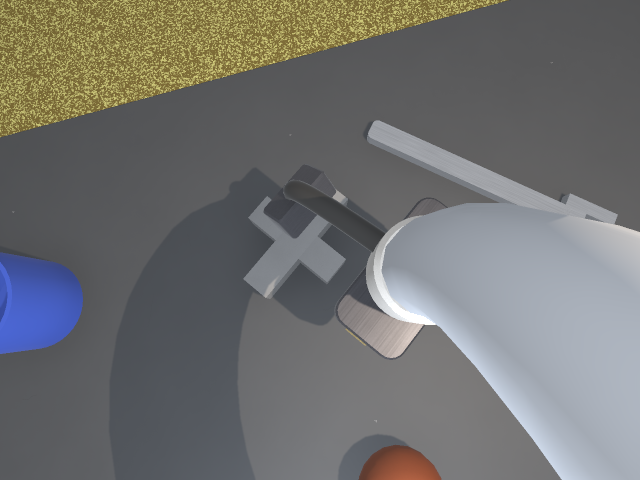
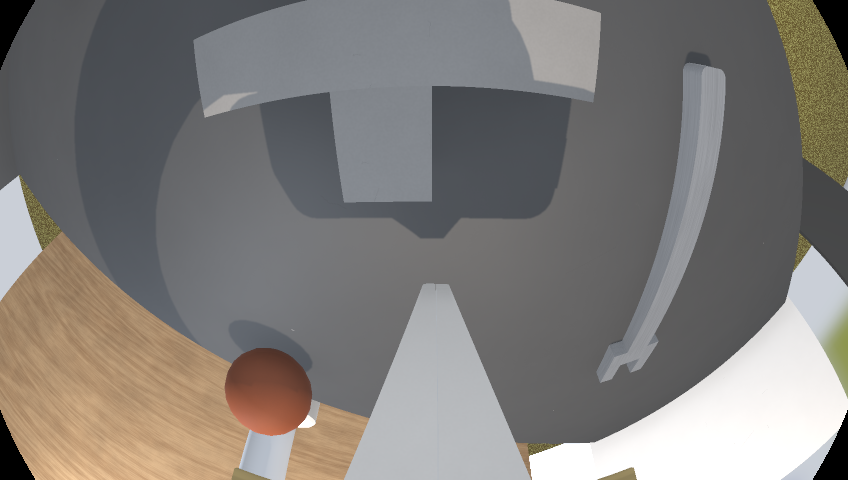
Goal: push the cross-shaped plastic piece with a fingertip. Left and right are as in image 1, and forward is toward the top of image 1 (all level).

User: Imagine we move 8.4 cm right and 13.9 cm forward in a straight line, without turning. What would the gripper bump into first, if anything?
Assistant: Nothing
